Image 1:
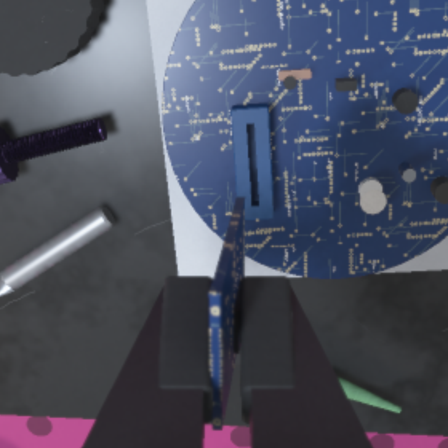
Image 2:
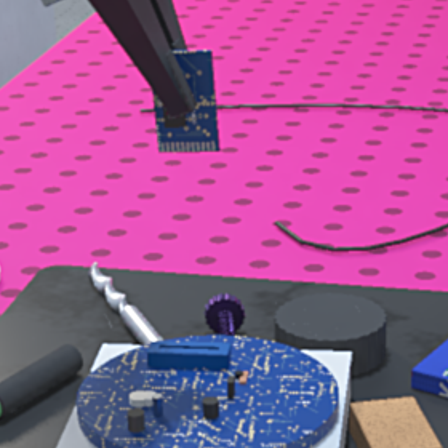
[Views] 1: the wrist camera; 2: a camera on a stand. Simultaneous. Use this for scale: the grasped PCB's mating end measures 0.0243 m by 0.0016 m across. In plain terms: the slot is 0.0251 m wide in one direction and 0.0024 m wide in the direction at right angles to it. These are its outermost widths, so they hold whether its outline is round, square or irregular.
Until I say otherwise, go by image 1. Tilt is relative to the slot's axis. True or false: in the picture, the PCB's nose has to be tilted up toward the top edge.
False
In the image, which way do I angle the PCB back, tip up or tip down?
Tip down
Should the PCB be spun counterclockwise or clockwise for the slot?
Counterclockwise
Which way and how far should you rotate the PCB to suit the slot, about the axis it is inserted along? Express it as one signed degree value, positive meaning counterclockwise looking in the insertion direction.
+4°
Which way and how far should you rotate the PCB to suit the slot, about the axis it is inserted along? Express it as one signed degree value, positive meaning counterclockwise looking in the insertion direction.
+4°
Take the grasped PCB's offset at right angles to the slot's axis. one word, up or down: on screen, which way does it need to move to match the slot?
down
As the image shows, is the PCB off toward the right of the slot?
No
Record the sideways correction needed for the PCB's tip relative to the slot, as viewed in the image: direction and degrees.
Left, 4°
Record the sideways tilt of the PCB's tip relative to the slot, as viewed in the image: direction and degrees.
Right, 4°
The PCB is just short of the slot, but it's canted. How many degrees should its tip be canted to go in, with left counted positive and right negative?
+4°
